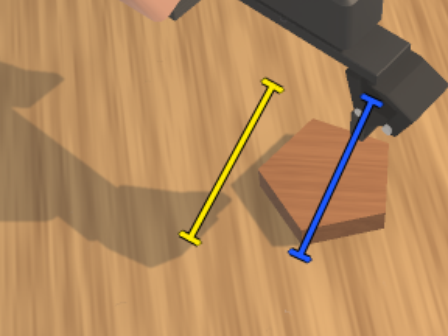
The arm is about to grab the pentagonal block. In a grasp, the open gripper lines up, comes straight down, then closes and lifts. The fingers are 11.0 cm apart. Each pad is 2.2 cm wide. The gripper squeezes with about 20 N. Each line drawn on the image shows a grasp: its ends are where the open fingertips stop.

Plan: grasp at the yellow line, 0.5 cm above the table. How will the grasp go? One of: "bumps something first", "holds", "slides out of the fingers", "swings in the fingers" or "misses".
misses
